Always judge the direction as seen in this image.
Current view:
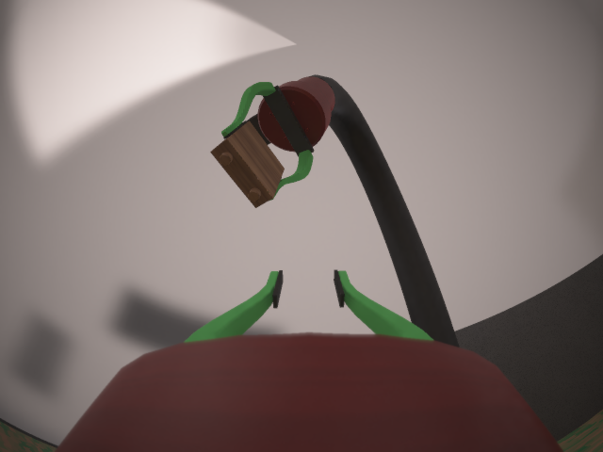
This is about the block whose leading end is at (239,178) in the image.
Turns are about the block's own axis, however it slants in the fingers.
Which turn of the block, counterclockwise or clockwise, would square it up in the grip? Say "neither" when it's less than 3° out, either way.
clockwise

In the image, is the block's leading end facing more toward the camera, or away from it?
toward

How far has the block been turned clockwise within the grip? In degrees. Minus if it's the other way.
-6
